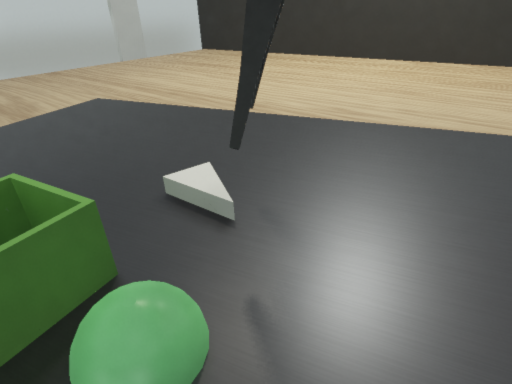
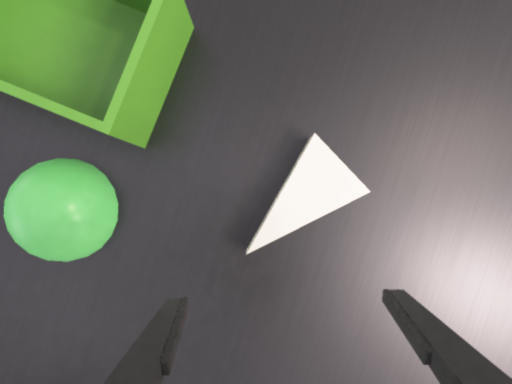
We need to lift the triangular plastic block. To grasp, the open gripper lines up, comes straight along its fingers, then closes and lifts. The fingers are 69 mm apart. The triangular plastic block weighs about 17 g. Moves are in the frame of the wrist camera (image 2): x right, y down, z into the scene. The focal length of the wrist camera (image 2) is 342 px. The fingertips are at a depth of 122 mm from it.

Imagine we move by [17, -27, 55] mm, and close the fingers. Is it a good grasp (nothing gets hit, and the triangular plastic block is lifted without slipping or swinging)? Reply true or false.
true

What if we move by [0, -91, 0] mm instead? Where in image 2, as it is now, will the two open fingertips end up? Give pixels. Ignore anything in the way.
[188, 47] and [381, 41]

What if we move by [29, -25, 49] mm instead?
[266, 220] and [404, 215]

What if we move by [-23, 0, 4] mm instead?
[127, 299] and [315, 291]

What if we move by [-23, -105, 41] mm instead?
[157, 52] and [302, 48]

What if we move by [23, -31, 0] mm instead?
[252, 216] and [445, 208]
